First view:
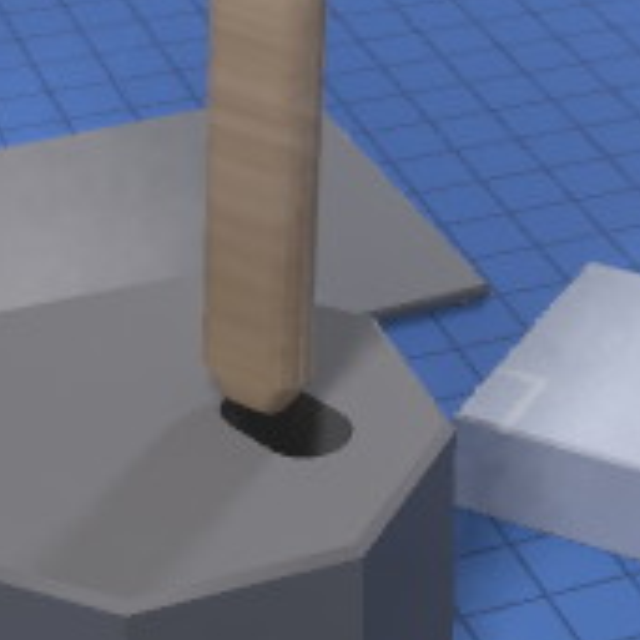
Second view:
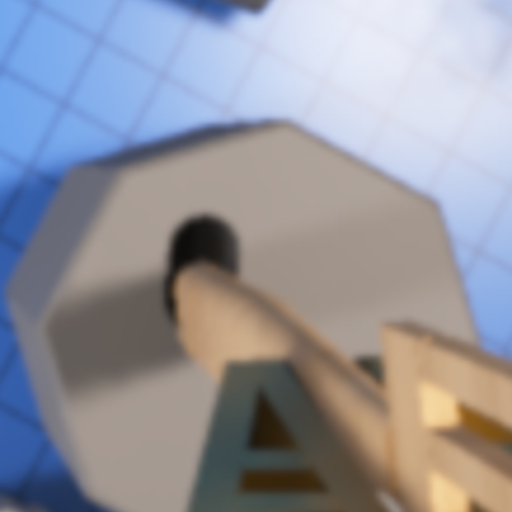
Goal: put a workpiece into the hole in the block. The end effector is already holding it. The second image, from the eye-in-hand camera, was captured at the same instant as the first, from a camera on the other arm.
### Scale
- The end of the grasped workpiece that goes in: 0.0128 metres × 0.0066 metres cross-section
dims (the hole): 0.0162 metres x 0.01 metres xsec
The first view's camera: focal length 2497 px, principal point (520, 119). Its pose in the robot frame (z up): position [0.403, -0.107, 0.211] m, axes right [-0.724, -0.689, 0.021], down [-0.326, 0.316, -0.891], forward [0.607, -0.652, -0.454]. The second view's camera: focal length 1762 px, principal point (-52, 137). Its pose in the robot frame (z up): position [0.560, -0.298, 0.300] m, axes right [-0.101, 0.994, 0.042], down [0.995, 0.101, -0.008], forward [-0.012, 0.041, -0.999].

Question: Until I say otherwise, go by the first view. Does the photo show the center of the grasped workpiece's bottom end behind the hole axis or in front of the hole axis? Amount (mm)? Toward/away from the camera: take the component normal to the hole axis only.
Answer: Behind, 3.6 mm
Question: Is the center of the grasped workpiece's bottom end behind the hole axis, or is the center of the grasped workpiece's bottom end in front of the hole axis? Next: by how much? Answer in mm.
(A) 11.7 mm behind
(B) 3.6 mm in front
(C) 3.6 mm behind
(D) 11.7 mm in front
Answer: C
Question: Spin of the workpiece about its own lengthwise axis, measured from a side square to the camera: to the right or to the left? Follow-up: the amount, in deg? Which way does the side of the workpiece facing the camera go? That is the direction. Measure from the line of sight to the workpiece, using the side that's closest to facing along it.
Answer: Left, 36 deg
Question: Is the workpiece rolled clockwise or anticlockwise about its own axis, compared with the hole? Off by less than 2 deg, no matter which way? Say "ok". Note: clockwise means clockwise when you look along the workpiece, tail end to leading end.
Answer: Anticlockwise
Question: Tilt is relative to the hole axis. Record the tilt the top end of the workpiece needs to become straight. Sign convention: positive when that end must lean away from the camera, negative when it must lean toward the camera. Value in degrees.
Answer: -3°
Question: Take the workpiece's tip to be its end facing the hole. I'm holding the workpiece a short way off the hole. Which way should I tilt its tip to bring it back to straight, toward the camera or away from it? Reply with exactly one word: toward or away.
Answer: away
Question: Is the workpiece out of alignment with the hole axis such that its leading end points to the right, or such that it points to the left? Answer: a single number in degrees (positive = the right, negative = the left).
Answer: -3
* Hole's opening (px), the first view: (286, 419)
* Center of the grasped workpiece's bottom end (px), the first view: (255, 398)
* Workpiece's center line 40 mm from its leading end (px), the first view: (266, 54)
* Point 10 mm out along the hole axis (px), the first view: (283, 339)
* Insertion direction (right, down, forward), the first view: [-0.02, 0.89, 0.45]
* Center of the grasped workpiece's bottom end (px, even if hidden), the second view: (200, 309)
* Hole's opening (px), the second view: (202, 274)
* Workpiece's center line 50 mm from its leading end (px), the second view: (252, 348)
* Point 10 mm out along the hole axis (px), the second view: (216, 279)
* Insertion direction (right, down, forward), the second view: [-0.04, 0.01, 1.00]
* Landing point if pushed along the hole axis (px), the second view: (199, 309)
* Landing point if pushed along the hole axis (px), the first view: (255, 402)
